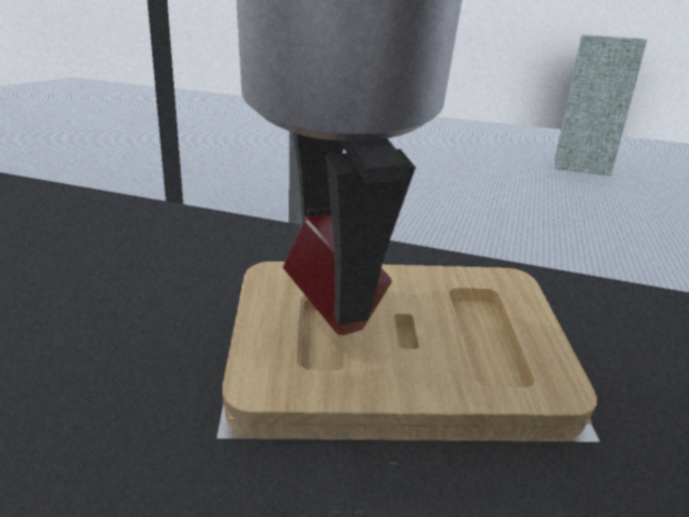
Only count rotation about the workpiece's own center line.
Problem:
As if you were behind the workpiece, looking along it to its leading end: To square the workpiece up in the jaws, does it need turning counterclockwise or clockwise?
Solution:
Clockwise

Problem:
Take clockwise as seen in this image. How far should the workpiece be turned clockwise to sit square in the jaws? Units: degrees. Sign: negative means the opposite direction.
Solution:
24
